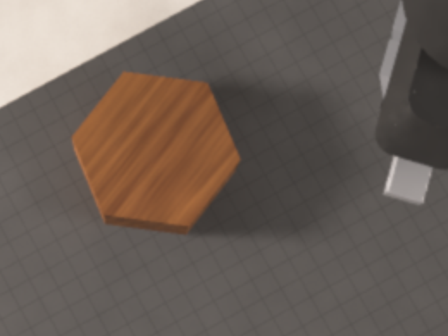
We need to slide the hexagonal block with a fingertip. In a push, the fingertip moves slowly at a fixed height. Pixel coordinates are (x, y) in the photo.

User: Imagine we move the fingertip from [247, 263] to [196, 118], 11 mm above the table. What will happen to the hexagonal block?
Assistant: It slides, and turns counterclockwise by about 35° (seen from above).
